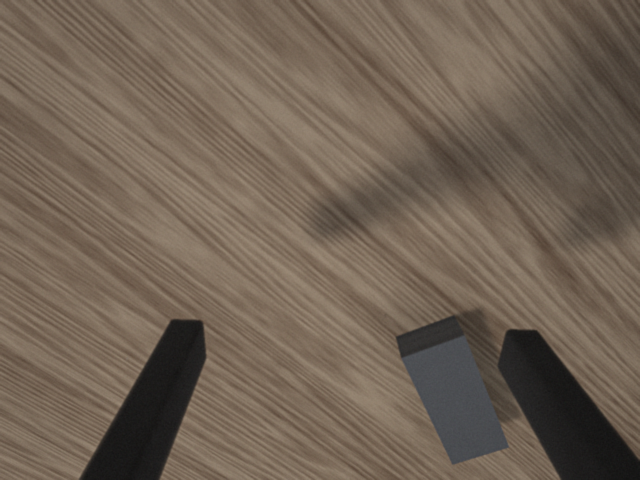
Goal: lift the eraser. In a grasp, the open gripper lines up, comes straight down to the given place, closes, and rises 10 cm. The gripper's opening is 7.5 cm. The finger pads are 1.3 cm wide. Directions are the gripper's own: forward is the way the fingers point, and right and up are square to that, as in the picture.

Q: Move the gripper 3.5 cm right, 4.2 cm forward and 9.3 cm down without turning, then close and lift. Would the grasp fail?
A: Yes

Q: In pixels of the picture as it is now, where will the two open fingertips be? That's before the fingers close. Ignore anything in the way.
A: (328, 459) and (502, 464)

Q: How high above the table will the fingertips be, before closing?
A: 0.4 cm

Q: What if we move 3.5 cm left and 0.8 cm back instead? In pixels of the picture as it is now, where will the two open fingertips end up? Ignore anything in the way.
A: (50, 354) and (366, 363)

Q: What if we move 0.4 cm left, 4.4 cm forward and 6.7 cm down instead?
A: (235, 408) and (417, 413)

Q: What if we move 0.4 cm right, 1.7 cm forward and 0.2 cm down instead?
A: (236, 309) and (491, 317)

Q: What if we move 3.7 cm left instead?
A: (60, 334) and (355, 342)

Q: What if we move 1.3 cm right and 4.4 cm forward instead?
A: (275, 263) and (489, 270)

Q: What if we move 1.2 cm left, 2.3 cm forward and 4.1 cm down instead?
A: (196, 395) and (415, 401)
